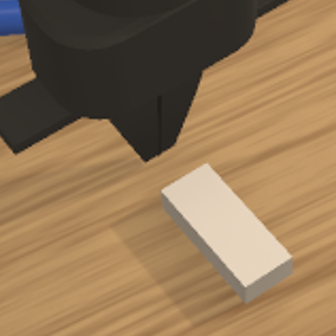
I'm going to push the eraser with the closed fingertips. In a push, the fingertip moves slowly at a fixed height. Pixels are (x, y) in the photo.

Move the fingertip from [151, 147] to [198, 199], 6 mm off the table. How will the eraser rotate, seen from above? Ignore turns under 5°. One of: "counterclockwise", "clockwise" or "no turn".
no turn
